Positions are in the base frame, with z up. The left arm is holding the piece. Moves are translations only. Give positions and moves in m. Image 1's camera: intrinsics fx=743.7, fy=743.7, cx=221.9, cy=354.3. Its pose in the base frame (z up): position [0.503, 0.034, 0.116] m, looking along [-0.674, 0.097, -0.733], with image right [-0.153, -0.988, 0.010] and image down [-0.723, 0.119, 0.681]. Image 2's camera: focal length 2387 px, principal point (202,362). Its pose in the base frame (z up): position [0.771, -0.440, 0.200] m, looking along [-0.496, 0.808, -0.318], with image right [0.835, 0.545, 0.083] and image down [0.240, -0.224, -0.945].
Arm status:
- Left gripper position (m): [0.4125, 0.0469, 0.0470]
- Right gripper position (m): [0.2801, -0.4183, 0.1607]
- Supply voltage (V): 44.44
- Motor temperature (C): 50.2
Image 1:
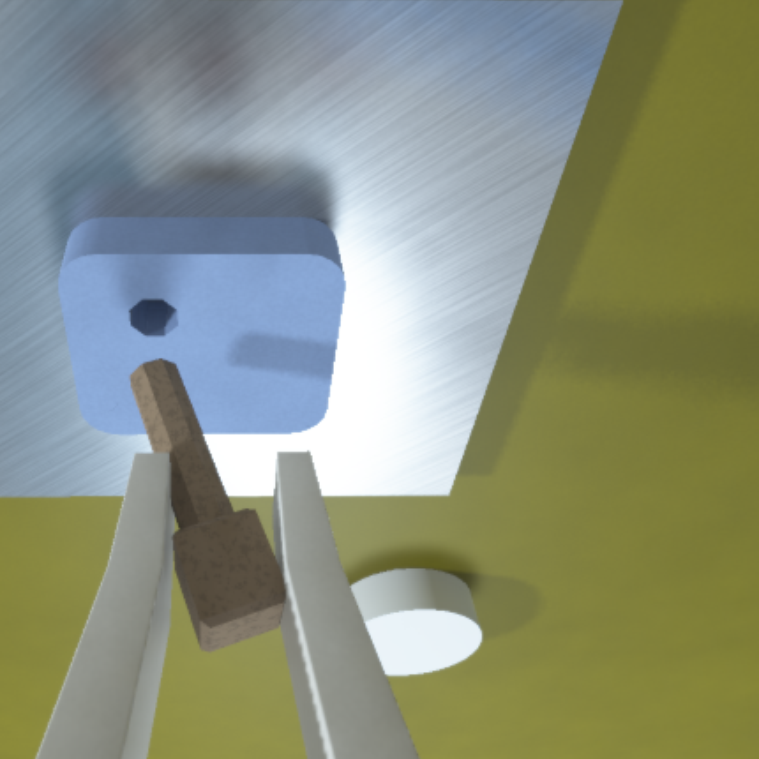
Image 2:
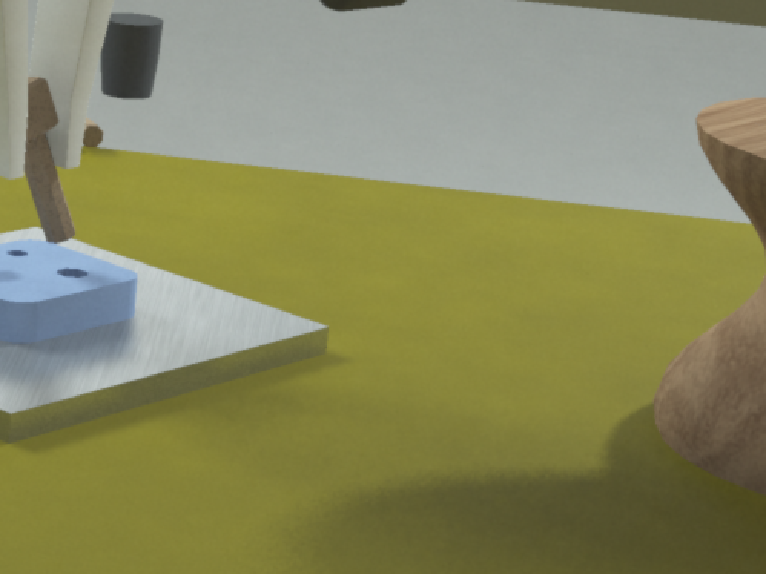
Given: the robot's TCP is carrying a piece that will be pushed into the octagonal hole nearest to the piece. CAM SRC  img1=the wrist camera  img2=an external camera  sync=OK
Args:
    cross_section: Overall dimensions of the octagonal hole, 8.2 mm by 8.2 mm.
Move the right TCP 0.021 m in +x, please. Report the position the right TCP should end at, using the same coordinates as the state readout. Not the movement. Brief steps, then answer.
Now at [0.2801, -0.4183, 0.1607]
Move by [0.0210, 0.0000, 0.0000]
x: 0.2801 + 0.0210 = 0.3011
y: -0.4183 + 0.0000 = -0.4183
z: 0.1607 + 0.0000 = 0.1607
Final answer: [0.3011, -0.4183, 0.1607]
